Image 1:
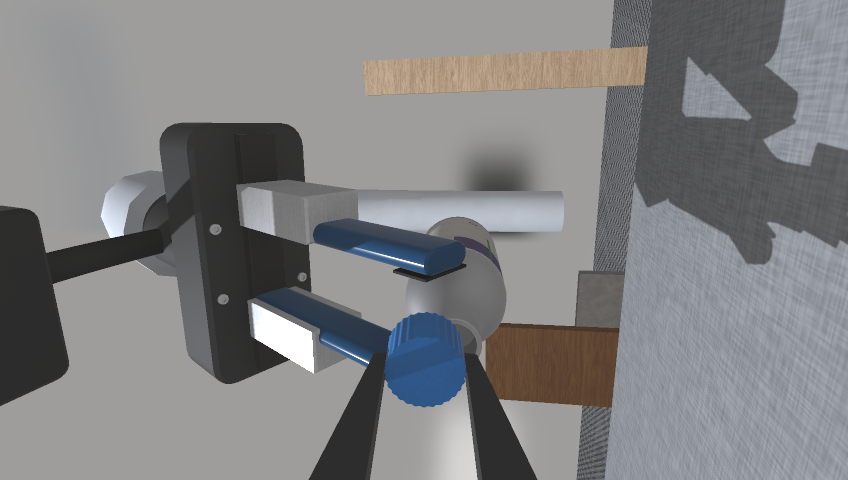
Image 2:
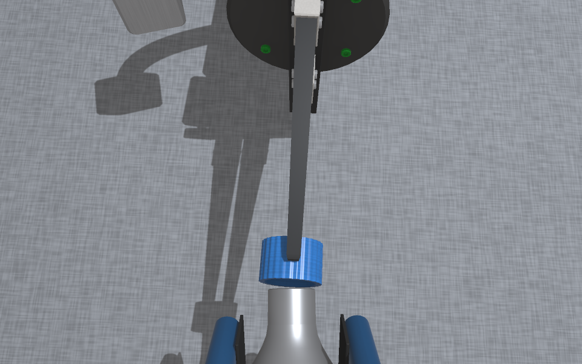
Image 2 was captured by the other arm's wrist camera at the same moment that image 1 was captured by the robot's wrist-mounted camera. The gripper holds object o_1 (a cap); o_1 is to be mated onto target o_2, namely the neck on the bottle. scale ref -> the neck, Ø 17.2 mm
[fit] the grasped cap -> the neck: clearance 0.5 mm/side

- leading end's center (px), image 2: (290, 283)
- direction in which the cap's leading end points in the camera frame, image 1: [0.01, -0.31, 0.95]

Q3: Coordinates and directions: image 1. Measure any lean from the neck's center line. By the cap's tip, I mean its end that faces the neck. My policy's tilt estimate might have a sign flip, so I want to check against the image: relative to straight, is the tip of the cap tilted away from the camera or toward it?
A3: The tip is tilted toward the camera.

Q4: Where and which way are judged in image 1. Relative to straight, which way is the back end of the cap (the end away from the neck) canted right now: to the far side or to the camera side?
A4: Far side

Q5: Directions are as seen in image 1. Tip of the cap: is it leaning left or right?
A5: Left.

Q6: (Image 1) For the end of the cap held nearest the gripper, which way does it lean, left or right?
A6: right
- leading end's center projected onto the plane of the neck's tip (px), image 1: (426, 342)
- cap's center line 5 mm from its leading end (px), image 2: (291, 268)
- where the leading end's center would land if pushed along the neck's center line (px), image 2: (290, 287)
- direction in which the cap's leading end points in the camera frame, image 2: [-0.06, 0.93, -0.37]
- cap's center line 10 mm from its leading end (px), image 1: (425, 364)
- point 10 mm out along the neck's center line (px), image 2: (291, 261)
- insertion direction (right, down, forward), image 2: [0.01, 0.95, -0.30]
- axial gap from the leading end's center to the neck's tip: 1.6 mm
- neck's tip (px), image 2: (291, 289)
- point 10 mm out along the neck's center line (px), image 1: (452, 362)
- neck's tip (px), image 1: (453, 345)
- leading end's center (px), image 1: (425, 345)
